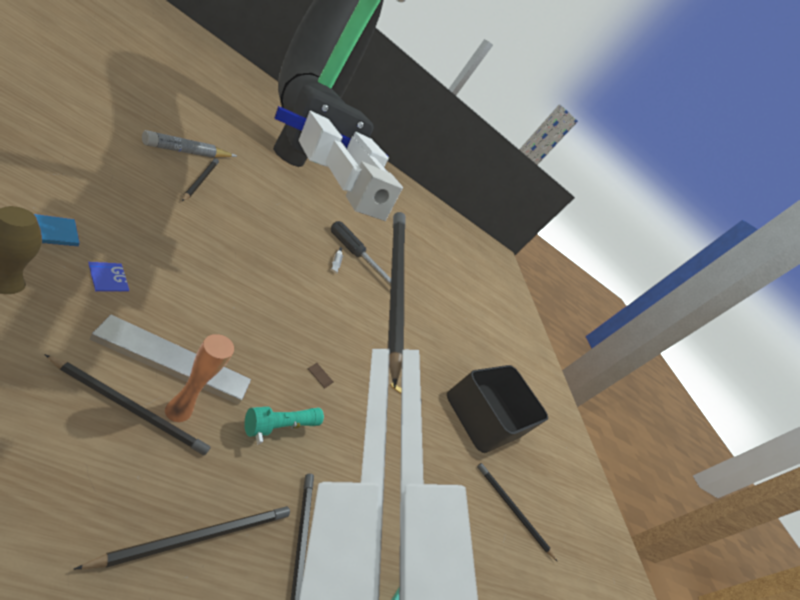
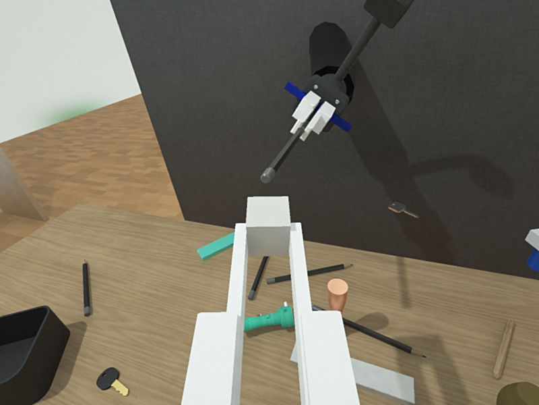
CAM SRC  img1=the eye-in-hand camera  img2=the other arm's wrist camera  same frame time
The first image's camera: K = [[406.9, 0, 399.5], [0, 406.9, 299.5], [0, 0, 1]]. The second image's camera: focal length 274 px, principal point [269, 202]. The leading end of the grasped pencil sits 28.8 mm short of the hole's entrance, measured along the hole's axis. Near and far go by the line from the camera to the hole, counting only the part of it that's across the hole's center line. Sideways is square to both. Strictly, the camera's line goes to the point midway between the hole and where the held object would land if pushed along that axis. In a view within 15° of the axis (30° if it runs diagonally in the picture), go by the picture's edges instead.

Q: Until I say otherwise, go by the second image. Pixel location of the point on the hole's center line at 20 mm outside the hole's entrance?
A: [267, 188]
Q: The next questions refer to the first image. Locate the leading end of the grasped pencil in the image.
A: [399, 216]
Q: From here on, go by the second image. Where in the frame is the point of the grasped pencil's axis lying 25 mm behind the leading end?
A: [275, 165]
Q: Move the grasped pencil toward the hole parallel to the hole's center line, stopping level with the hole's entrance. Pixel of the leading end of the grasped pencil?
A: [265, 208]
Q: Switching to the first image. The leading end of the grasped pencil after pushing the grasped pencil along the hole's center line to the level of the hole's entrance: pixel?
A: [383, 196]
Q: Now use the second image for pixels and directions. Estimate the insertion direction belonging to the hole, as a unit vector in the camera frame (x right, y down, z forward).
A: [0.01, 0.68, -0.73]
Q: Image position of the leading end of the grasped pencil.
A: [265, 179]
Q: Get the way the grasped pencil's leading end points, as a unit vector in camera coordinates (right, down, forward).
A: [-0.31, 0.51, -0.80]
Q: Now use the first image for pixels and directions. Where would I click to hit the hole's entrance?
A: [381, 196]
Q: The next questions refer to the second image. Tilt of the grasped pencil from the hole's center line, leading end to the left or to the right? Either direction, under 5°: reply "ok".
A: Left
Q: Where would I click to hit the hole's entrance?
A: [267, 208]
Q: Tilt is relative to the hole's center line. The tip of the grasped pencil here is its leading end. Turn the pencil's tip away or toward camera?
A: away
